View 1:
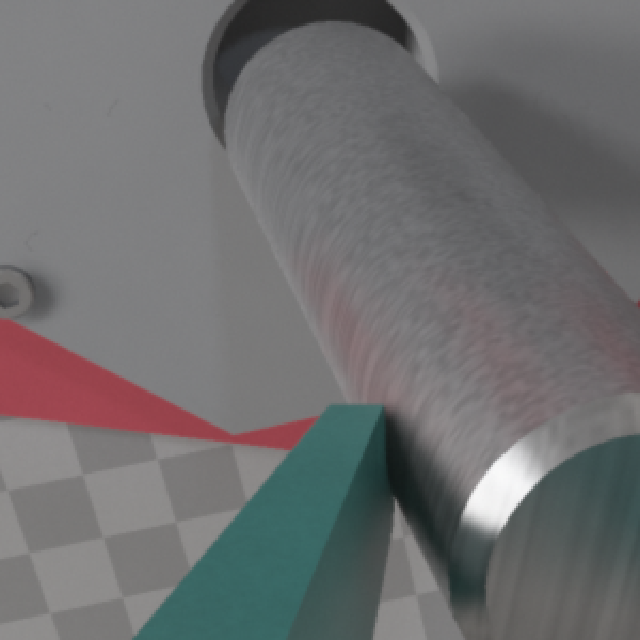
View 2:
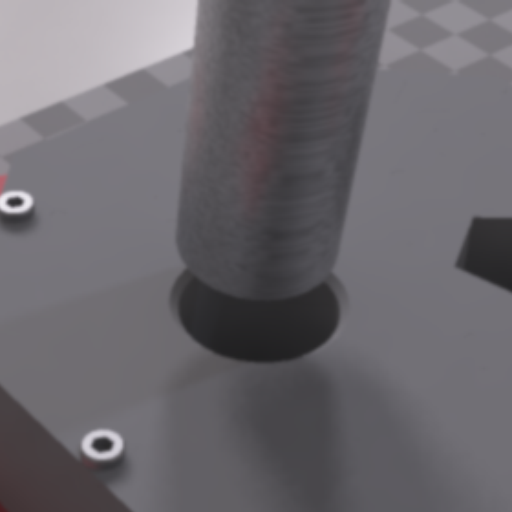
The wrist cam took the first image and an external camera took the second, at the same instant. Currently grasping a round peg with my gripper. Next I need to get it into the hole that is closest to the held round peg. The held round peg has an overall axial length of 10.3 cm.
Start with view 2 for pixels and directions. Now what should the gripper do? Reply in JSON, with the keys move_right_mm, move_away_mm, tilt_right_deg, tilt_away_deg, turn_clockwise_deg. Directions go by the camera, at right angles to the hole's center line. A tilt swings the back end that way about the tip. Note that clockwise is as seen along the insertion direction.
{"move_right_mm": 1.1, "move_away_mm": 0.8, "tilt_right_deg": -4, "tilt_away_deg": 6, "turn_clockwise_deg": 0}

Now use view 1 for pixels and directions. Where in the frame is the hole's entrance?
(322, 86)

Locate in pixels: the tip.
(330, 124)

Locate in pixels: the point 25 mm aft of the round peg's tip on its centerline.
(378, 195)

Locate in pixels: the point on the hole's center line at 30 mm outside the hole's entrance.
(341, 166)

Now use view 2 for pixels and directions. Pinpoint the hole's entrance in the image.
(259, 302)

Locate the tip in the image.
(255, 250)

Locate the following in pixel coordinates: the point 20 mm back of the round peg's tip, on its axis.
(271, 148)

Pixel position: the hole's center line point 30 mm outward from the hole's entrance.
(269, 139)

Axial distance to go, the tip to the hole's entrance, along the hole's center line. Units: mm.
10.8 mm

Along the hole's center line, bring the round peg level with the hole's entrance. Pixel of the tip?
(252, 305)

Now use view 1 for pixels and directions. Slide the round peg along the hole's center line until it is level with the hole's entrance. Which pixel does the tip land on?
(323, 97)
